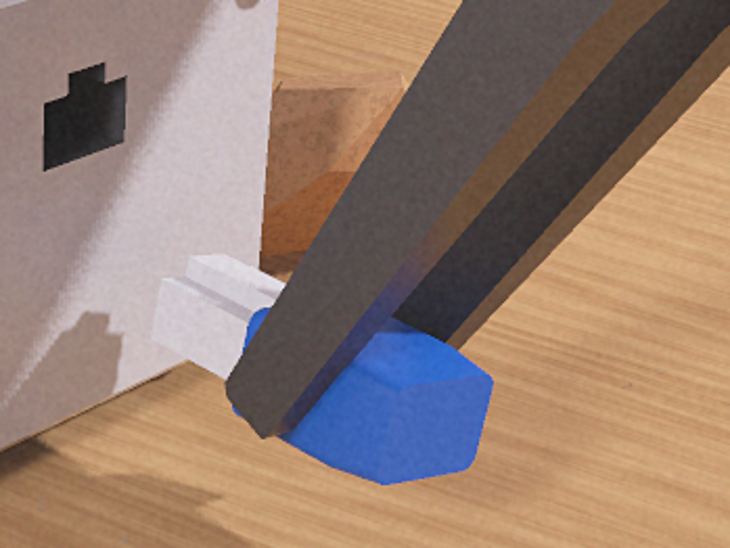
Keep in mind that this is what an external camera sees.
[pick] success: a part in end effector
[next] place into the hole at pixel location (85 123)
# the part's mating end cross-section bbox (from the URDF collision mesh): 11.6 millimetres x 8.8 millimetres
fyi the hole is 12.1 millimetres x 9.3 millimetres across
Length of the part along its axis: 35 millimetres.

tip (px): [195, 304]
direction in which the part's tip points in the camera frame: [-0.68, -0.41, 0.61]
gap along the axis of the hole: 7.6 mm
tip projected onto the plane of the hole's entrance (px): [141, 281]
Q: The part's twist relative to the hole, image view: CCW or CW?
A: CW
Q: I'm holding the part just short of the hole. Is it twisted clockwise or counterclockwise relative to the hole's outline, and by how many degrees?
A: Clockwise, 10.6 degrees.
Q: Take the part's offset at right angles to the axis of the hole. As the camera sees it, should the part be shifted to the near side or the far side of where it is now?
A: the near side
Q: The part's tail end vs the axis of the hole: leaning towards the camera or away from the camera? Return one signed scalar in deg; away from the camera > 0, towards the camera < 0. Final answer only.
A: -8.2
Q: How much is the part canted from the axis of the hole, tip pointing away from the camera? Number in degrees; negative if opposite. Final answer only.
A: 8.2
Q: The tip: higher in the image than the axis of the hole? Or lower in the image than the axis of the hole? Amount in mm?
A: lower, 13.0 mm
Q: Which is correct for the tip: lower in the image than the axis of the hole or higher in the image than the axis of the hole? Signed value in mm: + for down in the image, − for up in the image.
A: 13.0
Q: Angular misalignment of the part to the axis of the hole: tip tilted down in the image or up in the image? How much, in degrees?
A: up, 3.5°
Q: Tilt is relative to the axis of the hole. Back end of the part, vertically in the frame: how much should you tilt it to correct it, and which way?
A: 3.5°, up
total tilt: 8.9°
